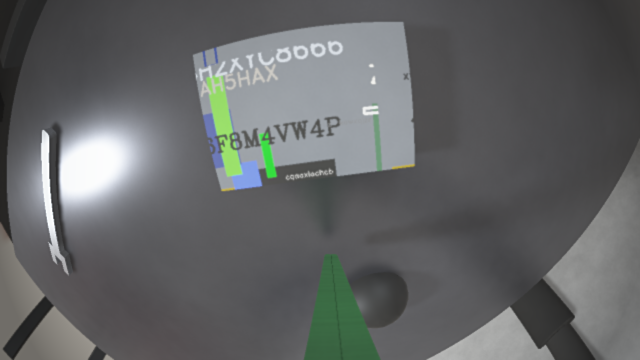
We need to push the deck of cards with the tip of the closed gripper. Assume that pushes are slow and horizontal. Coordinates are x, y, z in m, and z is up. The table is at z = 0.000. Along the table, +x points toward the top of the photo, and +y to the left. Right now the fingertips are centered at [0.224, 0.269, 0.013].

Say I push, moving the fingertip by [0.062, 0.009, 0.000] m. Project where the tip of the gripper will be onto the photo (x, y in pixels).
[312, 138]

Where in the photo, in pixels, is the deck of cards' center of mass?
[306, 104]

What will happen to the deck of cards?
It slides along with almost no turn.

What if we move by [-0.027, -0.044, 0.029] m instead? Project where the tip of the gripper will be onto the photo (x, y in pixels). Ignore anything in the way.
[413, 324]

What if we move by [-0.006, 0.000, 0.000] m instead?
[330, 267]

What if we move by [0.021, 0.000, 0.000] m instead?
[331, 225]

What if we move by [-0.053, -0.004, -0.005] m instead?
[334, 313]

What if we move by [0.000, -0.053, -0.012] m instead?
[418, 241]
